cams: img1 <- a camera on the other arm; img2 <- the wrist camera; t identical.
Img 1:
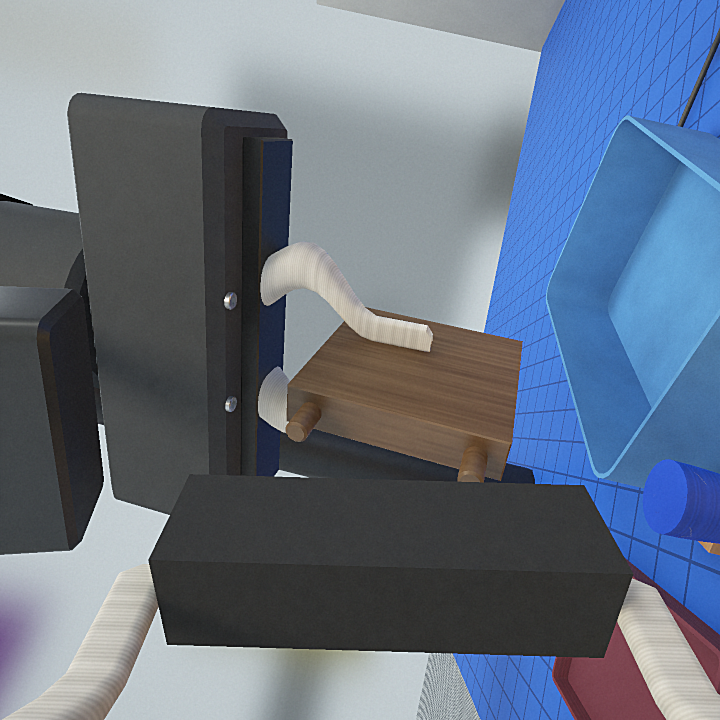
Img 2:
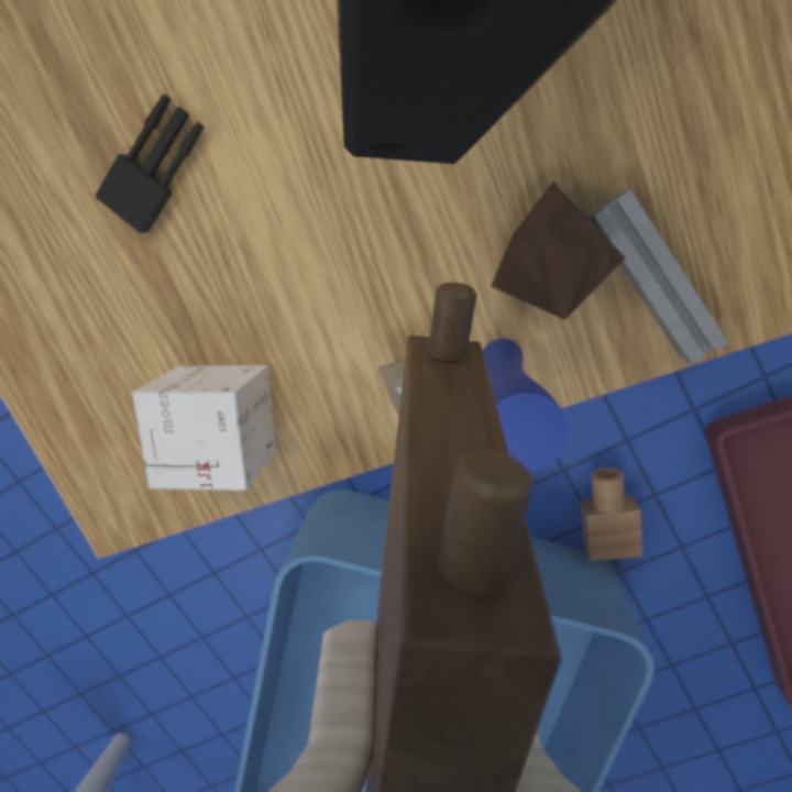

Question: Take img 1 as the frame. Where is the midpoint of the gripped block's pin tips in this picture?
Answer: (379, 457)
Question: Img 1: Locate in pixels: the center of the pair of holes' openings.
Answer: (405, 506)
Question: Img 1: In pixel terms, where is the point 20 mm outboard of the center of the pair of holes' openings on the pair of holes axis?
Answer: (400, 442)
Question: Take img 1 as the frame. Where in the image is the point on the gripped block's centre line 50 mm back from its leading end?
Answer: (422, 363)
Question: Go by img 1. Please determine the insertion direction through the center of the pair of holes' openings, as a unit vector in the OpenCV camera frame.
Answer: [-0.02, 0.45, -0.90]
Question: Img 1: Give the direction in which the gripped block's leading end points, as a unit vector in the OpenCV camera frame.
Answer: [-0.31, 0.43, -0.85]
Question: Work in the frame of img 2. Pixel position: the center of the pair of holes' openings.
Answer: (411, 106)
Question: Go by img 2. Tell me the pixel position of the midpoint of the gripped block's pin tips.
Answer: (470, 349)
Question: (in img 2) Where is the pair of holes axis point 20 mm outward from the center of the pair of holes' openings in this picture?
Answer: (400, 300)
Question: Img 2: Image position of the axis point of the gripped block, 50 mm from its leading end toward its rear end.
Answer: (418, 657)
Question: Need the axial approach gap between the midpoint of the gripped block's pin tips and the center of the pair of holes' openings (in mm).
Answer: 24.6 mm
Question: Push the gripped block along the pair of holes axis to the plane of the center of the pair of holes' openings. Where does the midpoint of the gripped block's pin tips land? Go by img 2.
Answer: (491, 100)
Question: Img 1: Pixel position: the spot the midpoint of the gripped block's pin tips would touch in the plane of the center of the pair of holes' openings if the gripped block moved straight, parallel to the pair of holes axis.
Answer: (381, 535)
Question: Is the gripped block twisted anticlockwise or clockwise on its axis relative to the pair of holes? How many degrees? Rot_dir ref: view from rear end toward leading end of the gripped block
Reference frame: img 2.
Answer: anticlockwise, 5 deg
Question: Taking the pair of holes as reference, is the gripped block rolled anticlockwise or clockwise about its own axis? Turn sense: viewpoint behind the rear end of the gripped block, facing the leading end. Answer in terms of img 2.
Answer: anticlockwise
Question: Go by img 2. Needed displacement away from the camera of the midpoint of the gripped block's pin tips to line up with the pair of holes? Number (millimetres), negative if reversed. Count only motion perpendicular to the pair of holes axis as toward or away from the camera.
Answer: 3.2
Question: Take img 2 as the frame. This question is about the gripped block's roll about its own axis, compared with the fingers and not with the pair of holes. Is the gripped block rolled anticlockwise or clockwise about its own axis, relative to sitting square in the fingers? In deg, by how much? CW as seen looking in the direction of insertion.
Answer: anticlockwise, 1 deg
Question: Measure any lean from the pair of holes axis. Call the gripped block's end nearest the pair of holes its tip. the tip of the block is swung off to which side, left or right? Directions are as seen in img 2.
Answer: right
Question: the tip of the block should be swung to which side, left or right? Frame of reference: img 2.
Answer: left
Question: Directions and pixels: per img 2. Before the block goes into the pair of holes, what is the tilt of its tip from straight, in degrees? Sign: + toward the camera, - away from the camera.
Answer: +16°
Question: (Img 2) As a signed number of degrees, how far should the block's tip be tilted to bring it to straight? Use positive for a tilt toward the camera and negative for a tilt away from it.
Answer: -16°
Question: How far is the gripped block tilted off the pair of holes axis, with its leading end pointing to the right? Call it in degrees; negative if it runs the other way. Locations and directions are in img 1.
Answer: -17
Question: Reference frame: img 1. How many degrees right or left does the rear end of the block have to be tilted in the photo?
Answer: 17° left.
